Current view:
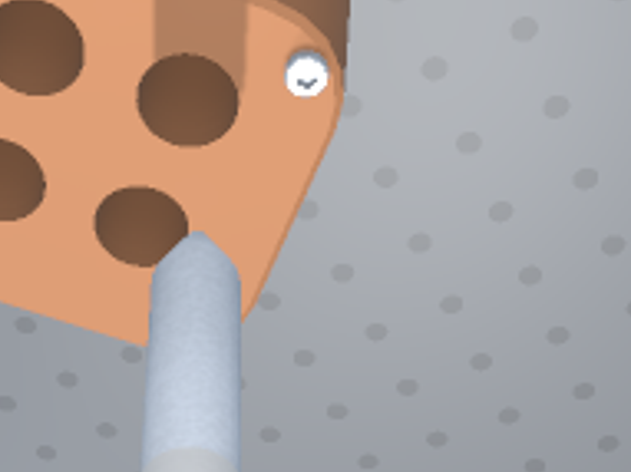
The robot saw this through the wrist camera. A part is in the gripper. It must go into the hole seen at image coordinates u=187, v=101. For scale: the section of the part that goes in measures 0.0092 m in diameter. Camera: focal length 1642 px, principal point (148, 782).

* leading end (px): (197, 240)
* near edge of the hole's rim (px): (194, 54)
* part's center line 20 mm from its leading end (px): (193, 354)
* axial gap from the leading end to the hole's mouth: 10.8 mm
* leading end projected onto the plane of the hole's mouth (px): (206, 177)
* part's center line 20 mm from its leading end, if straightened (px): (179, 369)
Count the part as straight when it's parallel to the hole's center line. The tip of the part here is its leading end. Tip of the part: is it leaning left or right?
Left.
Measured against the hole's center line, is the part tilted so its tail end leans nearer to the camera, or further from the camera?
nearer
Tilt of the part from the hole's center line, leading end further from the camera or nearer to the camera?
further
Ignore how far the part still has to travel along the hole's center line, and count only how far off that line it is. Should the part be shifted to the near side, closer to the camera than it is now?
Yes
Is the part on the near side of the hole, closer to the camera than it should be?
No
